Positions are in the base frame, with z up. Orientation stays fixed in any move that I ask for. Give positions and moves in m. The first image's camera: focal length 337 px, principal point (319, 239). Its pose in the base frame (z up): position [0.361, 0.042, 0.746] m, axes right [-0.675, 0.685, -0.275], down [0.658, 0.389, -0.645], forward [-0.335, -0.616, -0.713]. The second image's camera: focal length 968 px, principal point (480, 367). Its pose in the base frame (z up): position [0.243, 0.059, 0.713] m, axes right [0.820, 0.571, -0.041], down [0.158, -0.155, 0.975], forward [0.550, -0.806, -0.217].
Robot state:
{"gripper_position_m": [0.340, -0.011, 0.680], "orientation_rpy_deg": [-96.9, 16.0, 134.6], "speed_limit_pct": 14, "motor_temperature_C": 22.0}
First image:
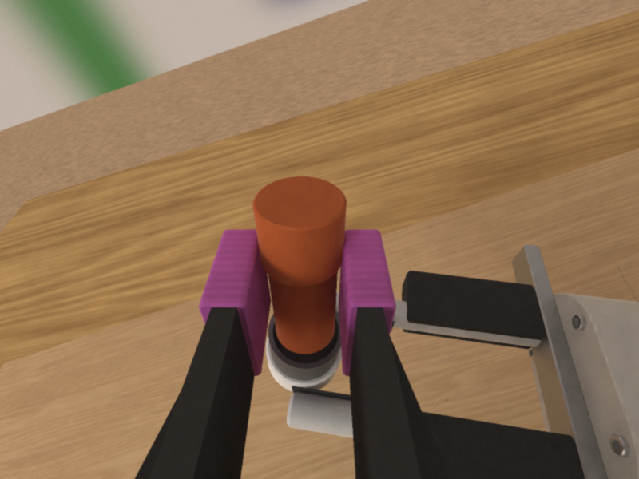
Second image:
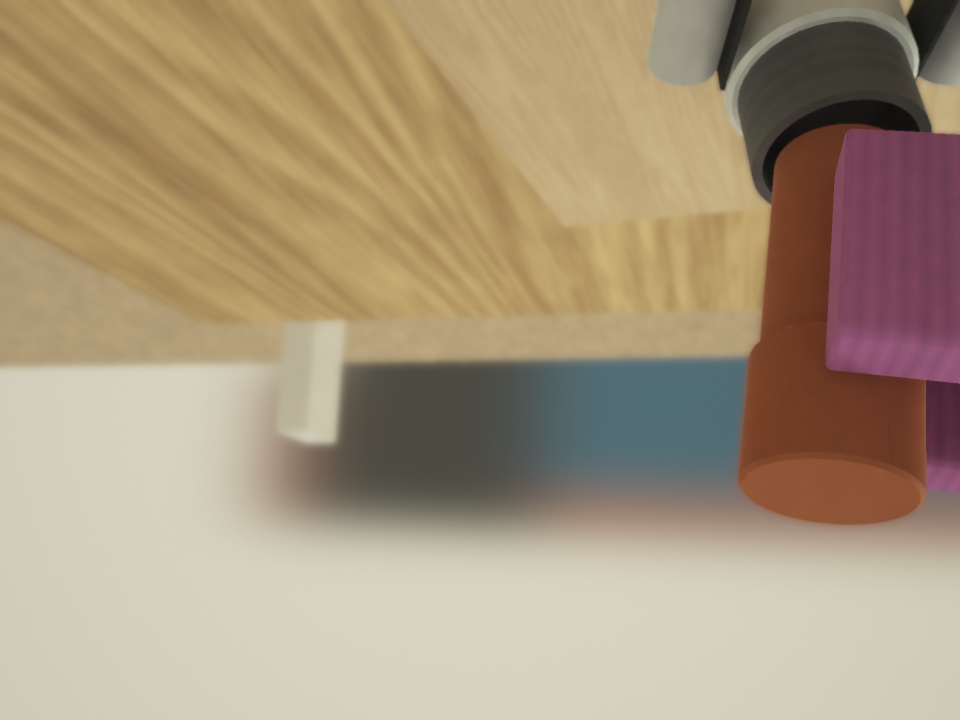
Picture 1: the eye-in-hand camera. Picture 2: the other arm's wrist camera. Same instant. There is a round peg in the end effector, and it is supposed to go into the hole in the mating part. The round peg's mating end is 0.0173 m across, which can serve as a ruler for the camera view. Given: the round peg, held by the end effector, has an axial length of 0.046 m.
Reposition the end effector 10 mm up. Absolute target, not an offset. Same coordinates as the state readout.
[0.340, -0.011, 0.690]

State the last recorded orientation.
[-96.9, 16.0, 134.6]
